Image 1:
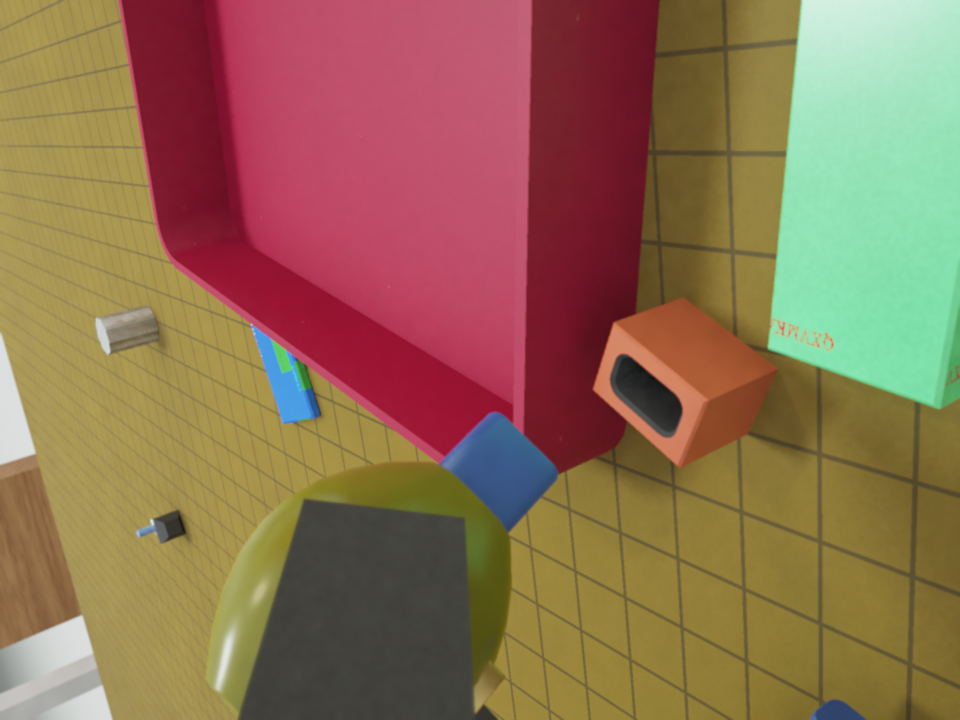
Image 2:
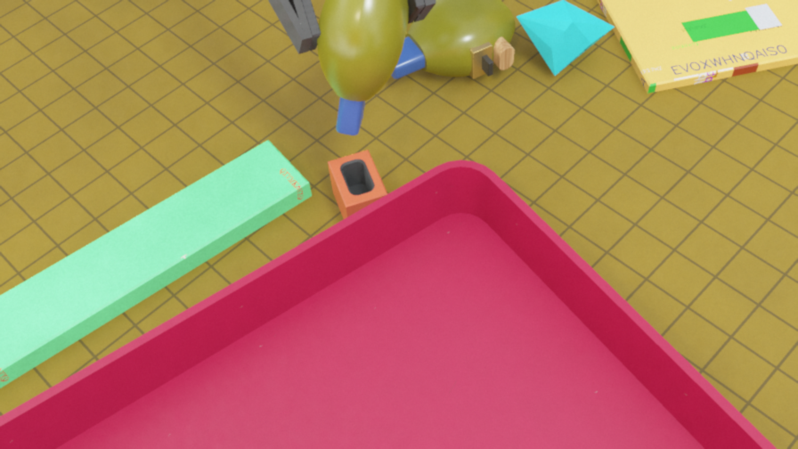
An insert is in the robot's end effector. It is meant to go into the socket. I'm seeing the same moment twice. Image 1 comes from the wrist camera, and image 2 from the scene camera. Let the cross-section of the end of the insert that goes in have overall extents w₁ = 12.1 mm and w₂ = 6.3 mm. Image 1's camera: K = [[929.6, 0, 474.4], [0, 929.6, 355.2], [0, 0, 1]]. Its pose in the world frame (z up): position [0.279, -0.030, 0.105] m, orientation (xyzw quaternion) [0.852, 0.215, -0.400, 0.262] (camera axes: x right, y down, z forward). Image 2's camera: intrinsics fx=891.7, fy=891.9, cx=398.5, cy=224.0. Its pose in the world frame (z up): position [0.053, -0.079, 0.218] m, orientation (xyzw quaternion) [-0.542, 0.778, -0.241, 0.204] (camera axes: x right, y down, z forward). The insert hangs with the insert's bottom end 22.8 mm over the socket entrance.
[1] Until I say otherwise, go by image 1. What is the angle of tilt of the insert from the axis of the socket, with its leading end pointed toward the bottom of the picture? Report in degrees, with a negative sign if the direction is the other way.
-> -21
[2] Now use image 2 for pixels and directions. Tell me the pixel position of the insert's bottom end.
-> [349, 124]
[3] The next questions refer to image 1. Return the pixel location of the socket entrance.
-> [644, 395]
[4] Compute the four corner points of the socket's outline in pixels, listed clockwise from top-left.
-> [621, 352], [683, 404], [669, 439], [609, 387]
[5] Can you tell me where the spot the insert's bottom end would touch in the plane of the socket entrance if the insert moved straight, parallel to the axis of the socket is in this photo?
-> [644, 394]
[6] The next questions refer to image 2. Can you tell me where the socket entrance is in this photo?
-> [357, 176]
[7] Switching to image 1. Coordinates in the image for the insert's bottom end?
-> [522, 447]
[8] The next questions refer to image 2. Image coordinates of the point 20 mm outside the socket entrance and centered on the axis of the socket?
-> [350, 130]
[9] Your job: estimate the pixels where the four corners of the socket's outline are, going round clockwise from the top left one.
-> [340, 165], [361, 158], [374, 188], [352, 195]
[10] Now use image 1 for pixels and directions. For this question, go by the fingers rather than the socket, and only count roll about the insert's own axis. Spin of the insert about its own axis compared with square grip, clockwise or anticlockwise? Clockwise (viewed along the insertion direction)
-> Clockwise
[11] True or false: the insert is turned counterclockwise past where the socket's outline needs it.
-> False
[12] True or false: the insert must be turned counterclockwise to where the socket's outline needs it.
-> True
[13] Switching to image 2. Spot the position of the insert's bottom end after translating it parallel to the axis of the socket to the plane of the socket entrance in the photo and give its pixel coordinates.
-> [357, 177]
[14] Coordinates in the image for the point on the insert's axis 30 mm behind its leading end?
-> [364, 22]
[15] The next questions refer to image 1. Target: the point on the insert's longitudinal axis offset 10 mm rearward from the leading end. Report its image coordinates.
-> [471, 499]
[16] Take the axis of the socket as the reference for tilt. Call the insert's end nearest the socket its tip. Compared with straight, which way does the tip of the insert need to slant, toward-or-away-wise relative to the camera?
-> Away from the camera
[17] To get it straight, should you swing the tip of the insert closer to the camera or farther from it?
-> farther
